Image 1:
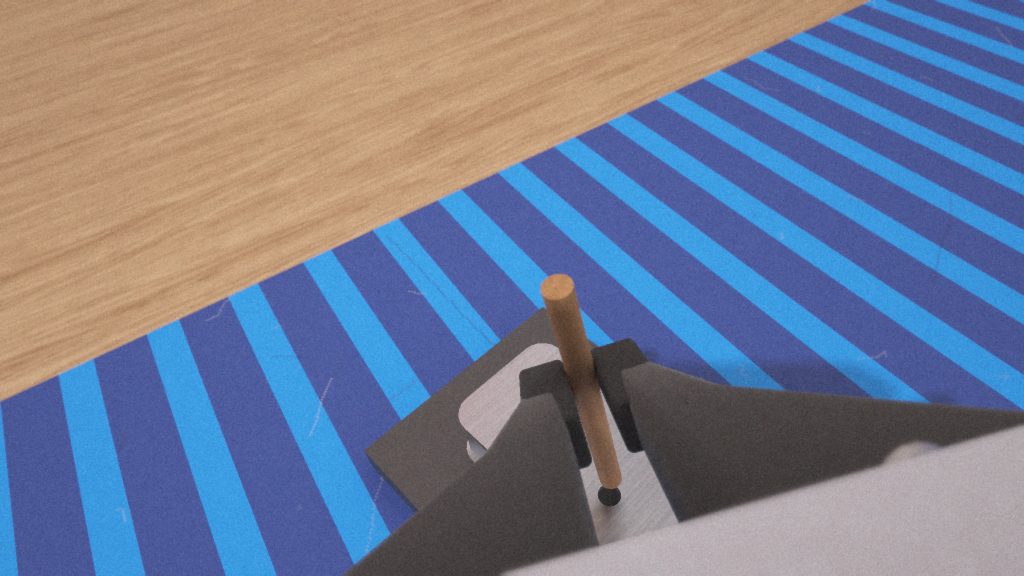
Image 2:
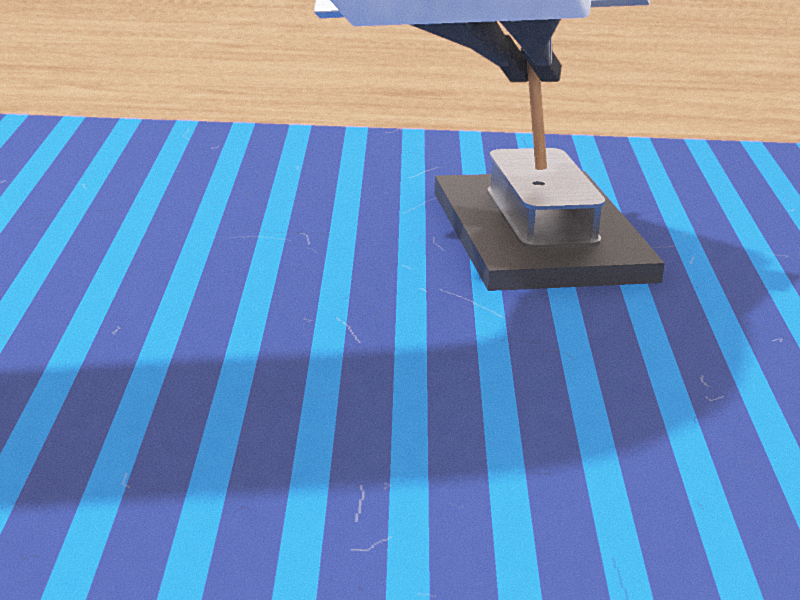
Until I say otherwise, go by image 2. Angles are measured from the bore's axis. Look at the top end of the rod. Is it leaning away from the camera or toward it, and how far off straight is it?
Away from the camera, 3.0 degrees
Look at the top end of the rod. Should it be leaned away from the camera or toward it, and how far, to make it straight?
Toward the camera, 3.0 degrees
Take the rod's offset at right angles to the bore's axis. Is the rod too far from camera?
Yes
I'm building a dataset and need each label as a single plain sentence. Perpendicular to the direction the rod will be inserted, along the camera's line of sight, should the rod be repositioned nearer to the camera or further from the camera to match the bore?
It should be repositioned nearer to the camera.
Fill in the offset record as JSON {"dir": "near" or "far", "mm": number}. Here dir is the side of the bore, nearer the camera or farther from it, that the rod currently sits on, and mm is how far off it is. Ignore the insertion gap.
{"dir": "far", "mm": 0.8}
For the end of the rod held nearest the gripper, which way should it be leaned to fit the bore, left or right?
right
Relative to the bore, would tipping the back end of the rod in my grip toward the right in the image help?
Yes
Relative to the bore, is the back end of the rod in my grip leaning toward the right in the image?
No
